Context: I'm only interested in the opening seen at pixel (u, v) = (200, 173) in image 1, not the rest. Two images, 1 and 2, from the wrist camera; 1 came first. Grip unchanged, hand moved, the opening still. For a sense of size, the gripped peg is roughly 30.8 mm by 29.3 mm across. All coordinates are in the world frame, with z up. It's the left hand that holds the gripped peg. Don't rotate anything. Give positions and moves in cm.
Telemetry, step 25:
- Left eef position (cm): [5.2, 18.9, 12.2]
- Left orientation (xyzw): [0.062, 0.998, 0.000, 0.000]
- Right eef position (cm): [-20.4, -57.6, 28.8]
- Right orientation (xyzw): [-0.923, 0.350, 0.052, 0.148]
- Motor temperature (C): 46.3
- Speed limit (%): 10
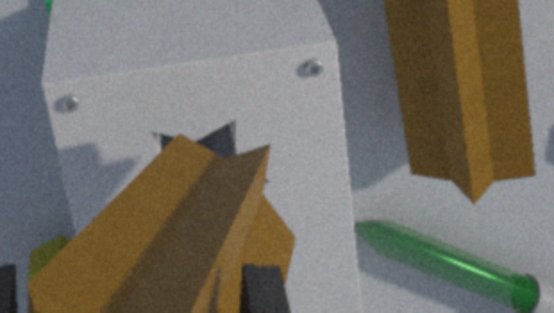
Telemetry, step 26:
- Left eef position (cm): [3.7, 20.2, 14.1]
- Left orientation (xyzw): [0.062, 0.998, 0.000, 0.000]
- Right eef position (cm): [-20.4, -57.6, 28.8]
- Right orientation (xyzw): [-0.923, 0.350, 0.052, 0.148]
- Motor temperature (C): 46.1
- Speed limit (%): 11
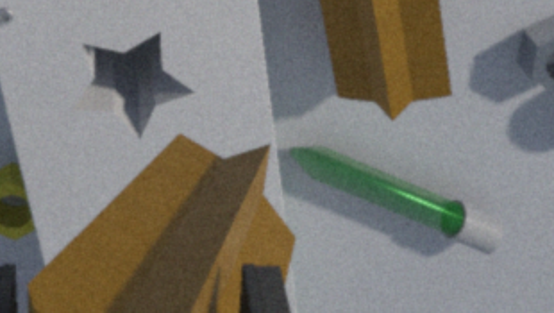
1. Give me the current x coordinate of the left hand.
3.7
